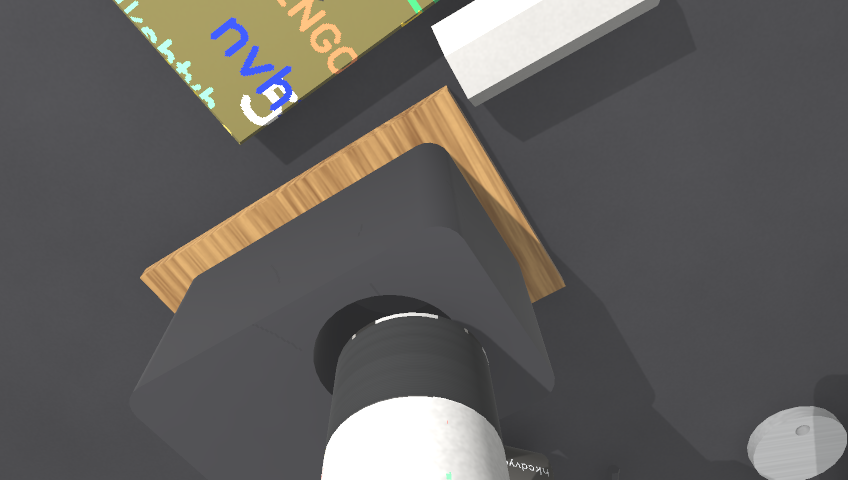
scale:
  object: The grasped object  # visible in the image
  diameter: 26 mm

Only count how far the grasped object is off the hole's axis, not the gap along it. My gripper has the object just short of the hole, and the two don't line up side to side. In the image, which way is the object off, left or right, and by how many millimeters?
Right, 3.9 mm

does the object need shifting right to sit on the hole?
no

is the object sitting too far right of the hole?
yes
